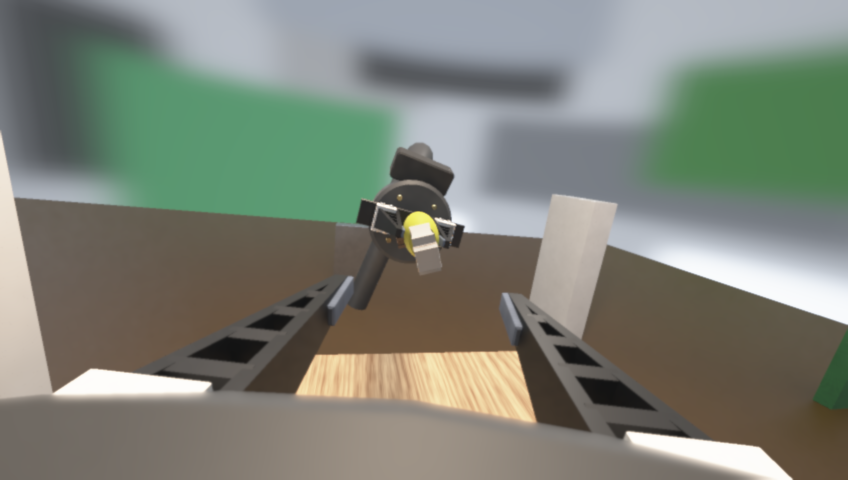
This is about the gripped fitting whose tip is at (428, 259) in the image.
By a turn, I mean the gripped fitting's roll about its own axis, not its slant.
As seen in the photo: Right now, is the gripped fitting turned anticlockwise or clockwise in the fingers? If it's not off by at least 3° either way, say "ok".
Anticlockwise

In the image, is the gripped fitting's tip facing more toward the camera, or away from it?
Toward

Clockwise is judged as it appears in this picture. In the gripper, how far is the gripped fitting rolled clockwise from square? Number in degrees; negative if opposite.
-28.1

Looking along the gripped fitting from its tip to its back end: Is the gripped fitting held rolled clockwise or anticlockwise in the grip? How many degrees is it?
Anticlockwise, 28.1°

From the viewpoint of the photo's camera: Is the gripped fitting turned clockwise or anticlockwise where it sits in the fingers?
Anticlockwise
